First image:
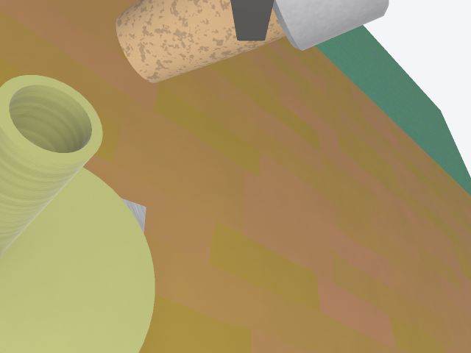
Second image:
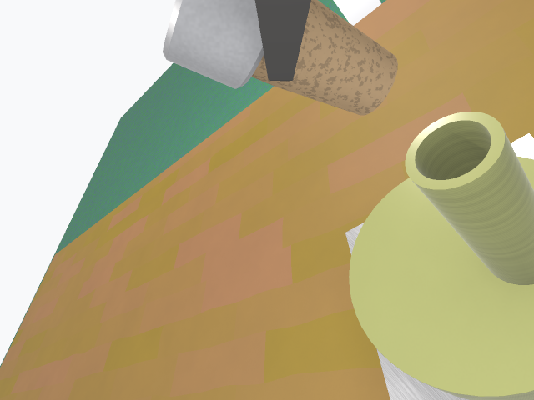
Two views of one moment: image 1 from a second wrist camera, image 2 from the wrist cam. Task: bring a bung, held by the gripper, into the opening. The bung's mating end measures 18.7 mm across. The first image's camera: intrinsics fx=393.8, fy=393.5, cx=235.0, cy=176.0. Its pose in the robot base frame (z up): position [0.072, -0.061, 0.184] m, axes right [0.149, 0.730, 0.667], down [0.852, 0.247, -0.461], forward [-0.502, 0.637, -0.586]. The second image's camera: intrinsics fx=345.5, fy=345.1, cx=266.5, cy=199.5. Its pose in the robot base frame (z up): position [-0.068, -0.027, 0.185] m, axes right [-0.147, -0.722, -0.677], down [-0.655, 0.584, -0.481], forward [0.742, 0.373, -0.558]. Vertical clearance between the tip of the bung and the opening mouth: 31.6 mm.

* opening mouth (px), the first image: [53, 118]
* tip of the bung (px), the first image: [140, 48]
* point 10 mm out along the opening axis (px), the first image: [70, 94]
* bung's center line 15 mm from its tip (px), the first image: [204, 16]
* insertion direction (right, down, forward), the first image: [-0.67, 0.46, 0.59]
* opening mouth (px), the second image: [450, 149]
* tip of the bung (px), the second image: [374, 85]
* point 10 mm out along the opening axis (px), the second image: [435, 127]
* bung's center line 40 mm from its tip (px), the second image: [211, 3]
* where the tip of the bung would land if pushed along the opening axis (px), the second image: [429, 158]
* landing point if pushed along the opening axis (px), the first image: [74, 130]
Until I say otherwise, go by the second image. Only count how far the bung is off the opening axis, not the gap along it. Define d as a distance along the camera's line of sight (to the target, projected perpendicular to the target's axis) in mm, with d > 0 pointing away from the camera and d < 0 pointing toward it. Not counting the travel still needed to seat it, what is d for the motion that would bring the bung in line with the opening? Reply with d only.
-1.0
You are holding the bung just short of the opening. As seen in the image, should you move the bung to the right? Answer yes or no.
Yes
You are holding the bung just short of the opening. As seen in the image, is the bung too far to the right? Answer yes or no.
No
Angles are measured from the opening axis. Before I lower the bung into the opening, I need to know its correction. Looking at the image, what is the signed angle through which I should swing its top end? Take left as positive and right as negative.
-21°
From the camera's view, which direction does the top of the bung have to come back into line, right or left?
Right
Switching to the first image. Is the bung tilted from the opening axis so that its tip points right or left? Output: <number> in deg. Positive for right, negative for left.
-20
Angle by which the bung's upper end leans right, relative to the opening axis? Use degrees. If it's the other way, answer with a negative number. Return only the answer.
+20
